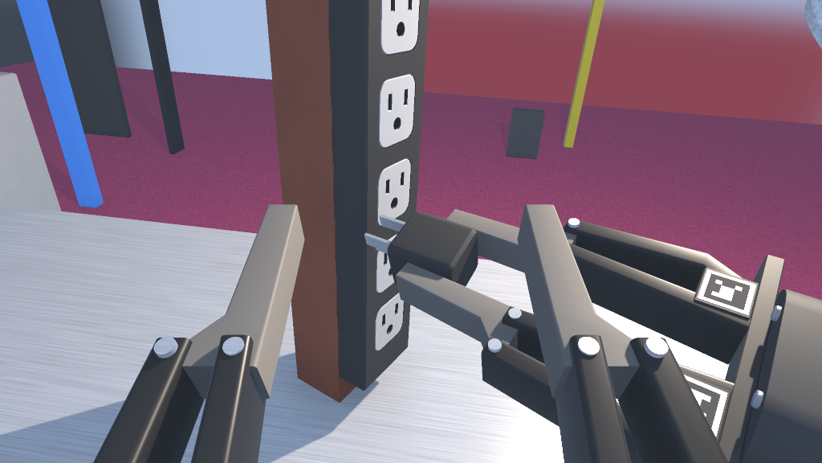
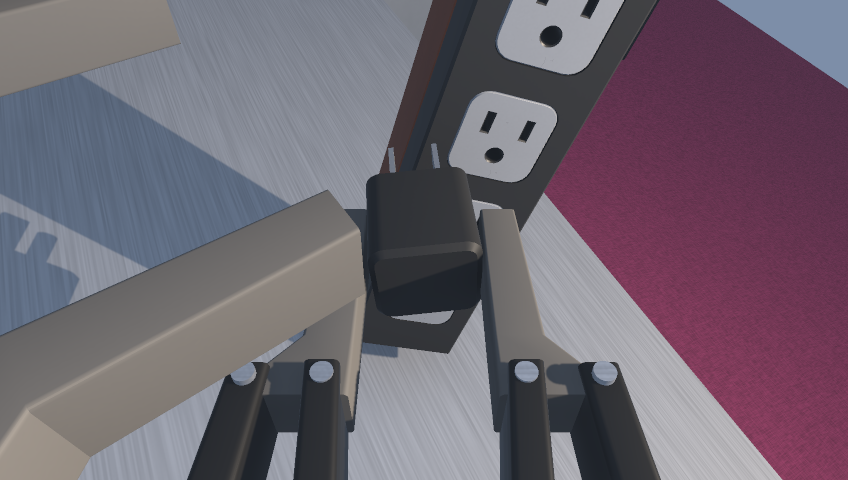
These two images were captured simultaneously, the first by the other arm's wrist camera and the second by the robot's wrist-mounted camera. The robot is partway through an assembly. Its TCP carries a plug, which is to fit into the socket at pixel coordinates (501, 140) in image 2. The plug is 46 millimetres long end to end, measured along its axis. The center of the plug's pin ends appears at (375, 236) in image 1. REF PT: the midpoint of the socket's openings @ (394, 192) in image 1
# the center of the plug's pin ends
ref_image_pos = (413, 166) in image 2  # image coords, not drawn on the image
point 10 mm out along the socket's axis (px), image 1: (411, 197)
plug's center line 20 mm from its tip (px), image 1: (412, 249)
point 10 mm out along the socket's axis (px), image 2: (505, 160)
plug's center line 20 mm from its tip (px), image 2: (419, 212)
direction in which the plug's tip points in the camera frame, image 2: [-0.09, -0.73, 0.68]
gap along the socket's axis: 6.7 mm
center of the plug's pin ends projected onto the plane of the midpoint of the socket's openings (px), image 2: (413, 153)
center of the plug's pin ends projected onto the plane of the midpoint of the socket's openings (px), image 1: (363, 232)

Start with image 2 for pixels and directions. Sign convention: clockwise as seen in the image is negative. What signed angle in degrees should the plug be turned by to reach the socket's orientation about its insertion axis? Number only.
-20

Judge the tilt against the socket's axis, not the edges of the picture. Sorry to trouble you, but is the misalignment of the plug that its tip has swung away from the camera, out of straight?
No

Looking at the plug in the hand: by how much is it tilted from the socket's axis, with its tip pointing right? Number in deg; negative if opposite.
-2

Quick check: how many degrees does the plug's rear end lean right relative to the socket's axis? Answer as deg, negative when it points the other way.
2

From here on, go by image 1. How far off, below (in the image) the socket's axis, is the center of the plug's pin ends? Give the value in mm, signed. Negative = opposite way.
23.1

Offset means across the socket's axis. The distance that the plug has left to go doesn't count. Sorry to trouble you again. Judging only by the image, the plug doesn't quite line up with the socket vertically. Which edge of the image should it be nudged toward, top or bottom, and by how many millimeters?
Top, 23.1 mm
